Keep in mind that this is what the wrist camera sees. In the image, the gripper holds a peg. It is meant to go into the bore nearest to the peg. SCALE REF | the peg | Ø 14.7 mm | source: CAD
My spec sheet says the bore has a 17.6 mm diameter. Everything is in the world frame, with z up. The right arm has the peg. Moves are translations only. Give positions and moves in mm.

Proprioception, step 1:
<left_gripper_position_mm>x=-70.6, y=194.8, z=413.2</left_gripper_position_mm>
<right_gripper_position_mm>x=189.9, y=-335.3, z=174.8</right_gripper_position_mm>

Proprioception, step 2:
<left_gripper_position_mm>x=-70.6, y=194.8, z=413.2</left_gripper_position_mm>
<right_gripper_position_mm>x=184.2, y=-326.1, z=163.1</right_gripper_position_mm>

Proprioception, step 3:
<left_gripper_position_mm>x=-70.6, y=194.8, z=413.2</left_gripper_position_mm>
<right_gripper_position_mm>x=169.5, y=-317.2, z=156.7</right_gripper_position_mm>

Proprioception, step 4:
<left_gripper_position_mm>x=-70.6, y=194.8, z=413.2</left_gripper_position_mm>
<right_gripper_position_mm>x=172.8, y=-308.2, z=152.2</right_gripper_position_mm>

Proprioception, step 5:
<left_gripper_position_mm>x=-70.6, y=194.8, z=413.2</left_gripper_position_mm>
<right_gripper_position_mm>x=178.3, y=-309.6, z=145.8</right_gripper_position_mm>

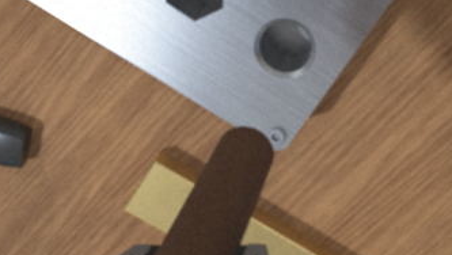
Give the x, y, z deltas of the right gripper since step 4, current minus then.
x=5.5, y=-1.4, z=-6.4
